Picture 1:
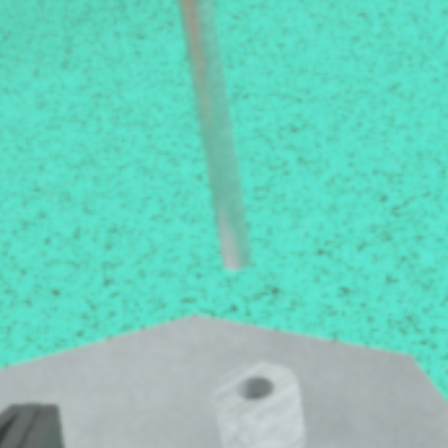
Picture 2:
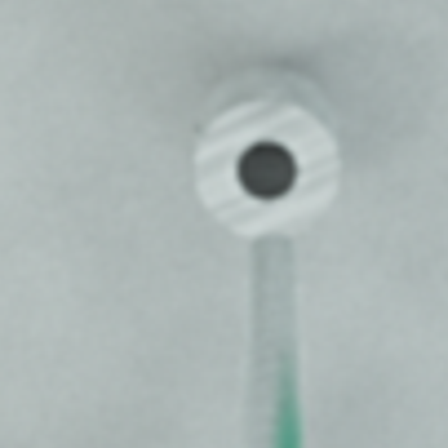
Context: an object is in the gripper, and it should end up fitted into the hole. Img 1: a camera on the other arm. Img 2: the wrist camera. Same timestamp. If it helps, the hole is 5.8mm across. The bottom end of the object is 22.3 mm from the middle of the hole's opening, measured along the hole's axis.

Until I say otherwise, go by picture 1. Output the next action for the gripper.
It's lined up and straight, so slide it straight in.
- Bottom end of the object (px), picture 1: (237, 262)
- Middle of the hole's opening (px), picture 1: (255, 388)
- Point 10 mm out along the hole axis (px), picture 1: (246, 334)
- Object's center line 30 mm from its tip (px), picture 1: (203, 54)
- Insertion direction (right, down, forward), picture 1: [0.06, 0.77, 0.64]
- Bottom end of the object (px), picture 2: (272, 258)
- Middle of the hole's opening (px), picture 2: (267, 170)
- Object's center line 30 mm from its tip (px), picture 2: (273, 414)
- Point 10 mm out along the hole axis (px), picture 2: (266, 207)
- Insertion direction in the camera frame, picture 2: [-0.03, -0.48, 0.88]
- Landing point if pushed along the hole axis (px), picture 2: (272, 170)
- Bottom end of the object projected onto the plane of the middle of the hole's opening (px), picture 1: (258, 387)
